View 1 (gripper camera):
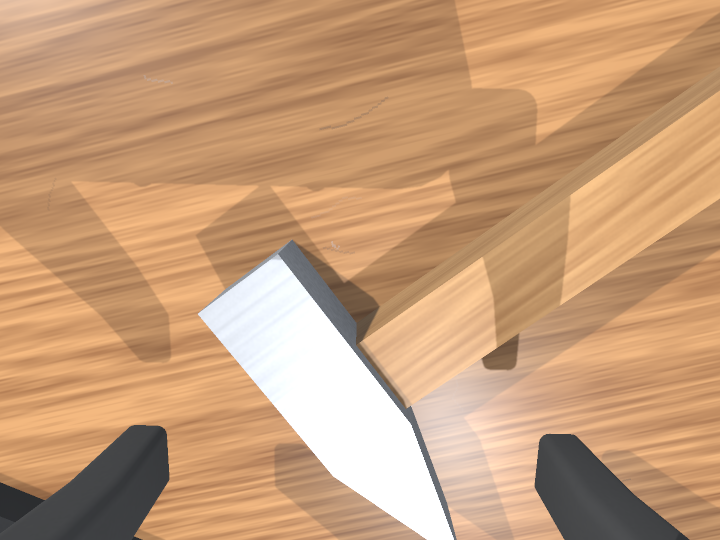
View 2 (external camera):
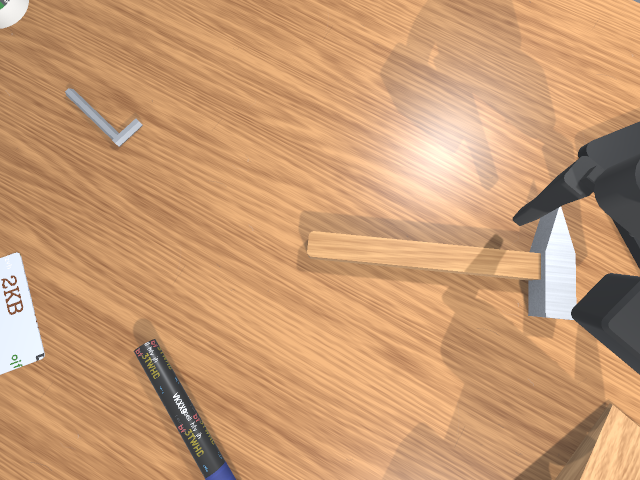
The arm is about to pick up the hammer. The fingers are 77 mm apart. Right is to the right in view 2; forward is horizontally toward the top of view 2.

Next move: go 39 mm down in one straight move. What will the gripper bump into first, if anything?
The table
